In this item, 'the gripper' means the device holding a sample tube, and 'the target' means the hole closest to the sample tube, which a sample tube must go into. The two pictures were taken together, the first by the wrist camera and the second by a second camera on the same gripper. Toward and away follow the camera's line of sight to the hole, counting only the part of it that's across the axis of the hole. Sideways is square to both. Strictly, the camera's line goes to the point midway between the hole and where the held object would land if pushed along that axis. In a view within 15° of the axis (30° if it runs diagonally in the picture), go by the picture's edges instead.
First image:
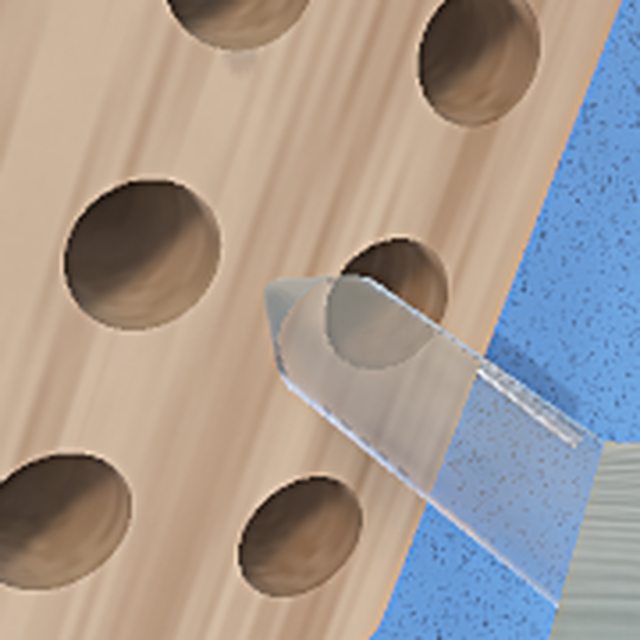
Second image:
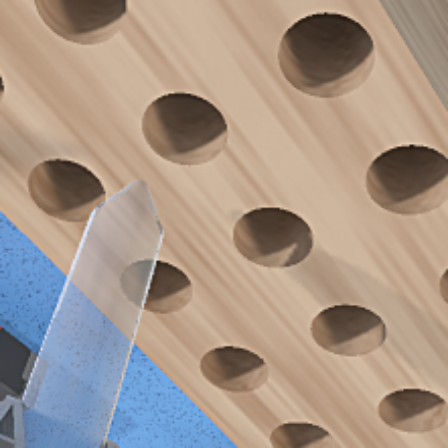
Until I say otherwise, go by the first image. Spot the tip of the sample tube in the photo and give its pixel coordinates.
[277, 293]

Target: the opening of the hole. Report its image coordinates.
[145, 256]

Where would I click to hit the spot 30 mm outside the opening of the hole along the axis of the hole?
[261, 350]

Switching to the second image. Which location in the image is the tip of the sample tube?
[139, 186]

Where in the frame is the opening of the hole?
[184, 130]

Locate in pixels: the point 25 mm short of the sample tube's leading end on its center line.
[115, 260]

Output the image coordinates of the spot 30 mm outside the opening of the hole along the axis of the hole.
[160, 213]

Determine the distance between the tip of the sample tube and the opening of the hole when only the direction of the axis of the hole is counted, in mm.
11.6

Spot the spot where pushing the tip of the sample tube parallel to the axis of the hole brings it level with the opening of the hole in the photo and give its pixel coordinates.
[149, 156]

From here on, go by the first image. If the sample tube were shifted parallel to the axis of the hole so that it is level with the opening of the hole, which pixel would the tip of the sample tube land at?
[233, 260]

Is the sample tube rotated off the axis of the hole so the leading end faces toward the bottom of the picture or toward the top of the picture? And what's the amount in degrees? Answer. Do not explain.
0°

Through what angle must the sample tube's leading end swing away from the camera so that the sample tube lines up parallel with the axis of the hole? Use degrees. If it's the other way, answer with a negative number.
0

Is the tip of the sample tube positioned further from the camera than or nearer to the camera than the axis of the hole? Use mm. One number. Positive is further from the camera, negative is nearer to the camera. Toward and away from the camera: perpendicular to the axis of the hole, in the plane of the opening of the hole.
+10.2

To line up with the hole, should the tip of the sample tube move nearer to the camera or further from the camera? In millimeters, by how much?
10.2 mm nearer
